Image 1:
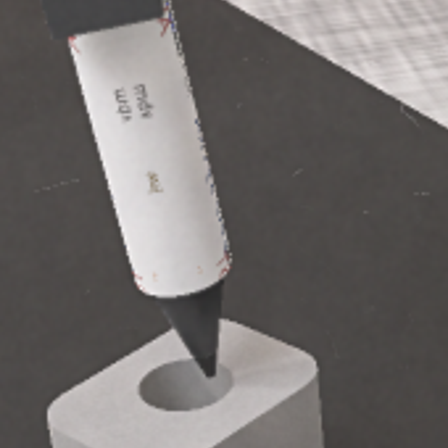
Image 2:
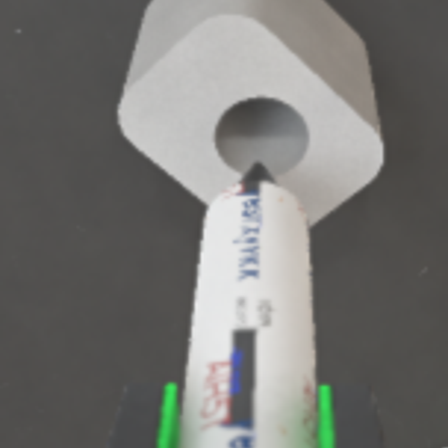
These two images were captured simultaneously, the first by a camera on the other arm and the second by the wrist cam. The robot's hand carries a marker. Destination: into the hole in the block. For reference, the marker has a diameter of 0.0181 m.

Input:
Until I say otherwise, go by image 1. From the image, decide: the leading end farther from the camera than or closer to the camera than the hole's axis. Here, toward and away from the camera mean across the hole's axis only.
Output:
closer

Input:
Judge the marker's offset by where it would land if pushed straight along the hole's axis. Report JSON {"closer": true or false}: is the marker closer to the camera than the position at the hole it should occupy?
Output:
{"closer": true}

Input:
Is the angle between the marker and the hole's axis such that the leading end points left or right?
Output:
right

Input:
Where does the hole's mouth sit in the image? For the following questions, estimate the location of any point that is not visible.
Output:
[185, 384]

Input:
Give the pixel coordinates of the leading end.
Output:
[210, 375]

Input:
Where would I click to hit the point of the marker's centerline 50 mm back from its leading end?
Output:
[149, 139]

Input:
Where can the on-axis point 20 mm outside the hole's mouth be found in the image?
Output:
[173, 294]

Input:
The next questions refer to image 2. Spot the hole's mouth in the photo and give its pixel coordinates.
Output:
[261, 138]

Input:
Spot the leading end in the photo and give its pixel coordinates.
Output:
[258, 165]

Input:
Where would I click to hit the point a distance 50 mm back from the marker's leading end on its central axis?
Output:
[253, 318]

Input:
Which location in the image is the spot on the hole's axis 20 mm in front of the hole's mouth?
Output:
[260, 198]

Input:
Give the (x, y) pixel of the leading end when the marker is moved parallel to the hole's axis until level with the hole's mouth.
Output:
[258, 160]

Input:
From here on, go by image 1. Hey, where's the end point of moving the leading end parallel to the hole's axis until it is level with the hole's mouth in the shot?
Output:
[211, 383]

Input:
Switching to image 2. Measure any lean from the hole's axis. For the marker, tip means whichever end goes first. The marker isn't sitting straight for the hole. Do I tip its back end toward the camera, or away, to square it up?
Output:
Away

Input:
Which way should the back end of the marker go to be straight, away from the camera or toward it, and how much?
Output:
Away from the camera, 6 degrees.
